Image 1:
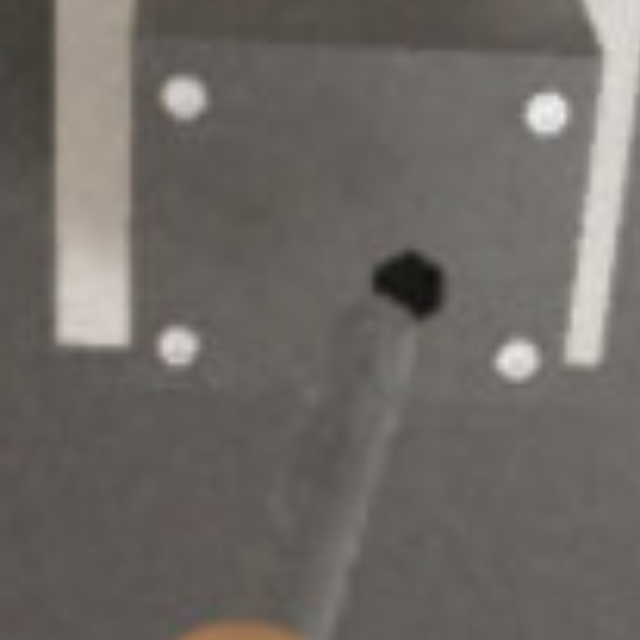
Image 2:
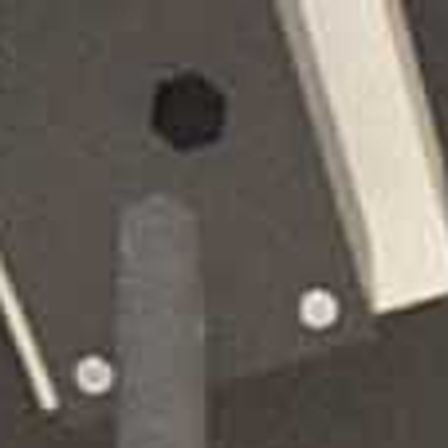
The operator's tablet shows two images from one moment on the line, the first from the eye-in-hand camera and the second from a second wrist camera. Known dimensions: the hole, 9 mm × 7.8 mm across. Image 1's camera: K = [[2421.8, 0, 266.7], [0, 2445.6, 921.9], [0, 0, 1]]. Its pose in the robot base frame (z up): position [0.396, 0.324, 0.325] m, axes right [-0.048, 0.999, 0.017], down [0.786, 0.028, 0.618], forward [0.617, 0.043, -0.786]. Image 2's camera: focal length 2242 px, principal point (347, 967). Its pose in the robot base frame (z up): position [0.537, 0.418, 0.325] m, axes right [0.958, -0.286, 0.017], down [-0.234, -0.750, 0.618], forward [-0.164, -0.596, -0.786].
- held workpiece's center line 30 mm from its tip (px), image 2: (160, 399)
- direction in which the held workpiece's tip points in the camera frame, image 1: [0.17, -0.59, 0.79]
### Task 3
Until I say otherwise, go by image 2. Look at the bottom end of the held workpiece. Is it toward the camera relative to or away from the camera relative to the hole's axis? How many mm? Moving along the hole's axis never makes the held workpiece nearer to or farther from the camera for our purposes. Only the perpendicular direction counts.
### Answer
away, 6 mm
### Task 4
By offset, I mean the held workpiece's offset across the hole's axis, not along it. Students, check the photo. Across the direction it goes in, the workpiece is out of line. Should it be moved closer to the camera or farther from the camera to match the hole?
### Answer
Closer
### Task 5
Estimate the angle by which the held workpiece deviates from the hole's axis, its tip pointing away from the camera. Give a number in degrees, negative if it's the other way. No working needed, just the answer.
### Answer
-10
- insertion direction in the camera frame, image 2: [-0.02, -0.62, 0.79]
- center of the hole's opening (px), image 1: (407, 289)
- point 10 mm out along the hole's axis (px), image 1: (413, 329)
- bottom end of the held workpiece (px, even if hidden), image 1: (378, 330)
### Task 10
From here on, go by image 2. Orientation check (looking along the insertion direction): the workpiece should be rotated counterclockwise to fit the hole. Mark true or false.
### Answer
False
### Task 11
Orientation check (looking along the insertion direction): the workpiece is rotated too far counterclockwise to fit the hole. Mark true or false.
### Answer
True
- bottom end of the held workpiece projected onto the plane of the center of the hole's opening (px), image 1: (368, 253)
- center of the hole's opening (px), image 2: (188, 113)
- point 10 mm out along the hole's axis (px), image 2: (184, 143)
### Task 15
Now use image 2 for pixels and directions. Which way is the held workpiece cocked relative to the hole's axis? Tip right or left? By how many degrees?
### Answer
left, 4°
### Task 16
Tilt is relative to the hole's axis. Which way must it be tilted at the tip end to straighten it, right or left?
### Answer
right
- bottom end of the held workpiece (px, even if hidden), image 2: (159, 226)
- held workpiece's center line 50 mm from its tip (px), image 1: (296, 573)
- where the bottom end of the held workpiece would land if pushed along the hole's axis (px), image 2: (167, 163)
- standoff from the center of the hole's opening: 19 mm
